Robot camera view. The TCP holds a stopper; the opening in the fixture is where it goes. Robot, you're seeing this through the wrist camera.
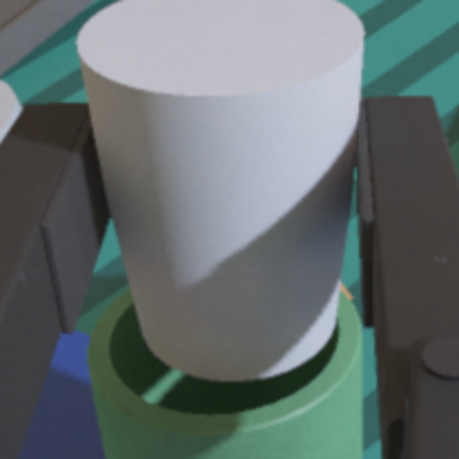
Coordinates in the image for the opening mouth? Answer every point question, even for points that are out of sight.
(225, 332)
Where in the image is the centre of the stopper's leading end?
(239, 314)
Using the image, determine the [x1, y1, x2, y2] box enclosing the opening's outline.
[109, 265, 338, 414]
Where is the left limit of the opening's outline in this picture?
(109, 345)
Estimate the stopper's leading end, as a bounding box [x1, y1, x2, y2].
[141, 257, 335, 380]
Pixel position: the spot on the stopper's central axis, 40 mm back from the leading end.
(222, 43)
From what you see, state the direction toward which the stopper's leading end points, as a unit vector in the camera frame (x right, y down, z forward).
[0.00, 0.84, 0.53]
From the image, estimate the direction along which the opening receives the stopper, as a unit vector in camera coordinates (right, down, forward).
[0.02, 0.85, 0.53]
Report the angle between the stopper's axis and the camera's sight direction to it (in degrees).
51 degrees
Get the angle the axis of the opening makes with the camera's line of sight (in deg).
50 degrees
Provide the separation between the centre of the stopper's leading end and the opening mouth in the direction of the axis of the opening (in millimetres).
1.9 mm
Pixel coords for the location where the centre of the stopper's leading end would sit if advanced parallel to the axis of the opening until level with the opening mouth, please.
(240, 324)
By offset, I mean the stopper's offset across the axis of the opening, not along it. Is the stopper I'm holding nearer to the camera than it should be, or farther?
It's farther than it should be.
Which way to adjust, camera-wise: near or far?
Near.
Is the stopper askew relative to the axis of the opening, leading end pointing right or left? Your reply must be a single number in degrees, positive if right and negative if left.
-1
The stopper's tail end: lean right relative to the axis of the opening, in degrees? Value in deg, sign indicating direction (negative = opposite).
+1
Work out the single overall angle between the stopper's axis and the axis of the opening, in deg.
1 degree
